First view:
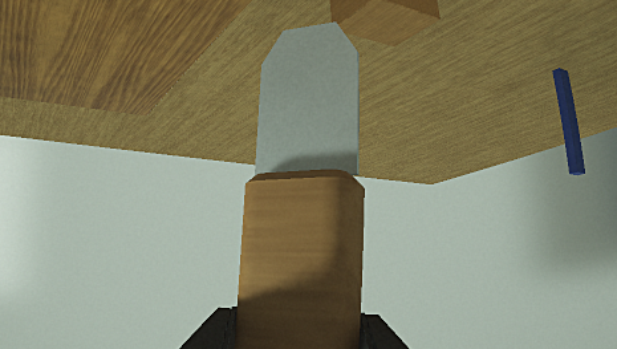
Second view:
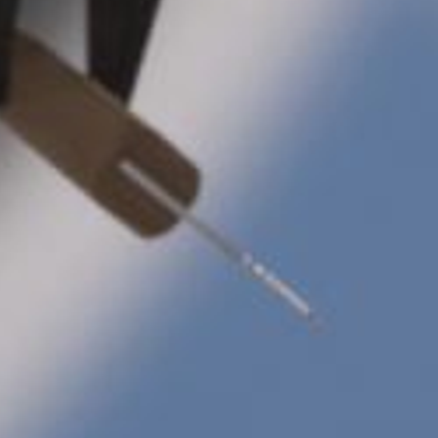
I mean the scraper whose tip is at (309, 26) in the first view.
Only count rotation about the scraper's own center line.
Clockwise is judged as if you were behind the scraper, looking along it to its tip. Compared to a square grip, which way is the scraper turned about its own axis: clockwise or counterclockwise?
Counterclockwise
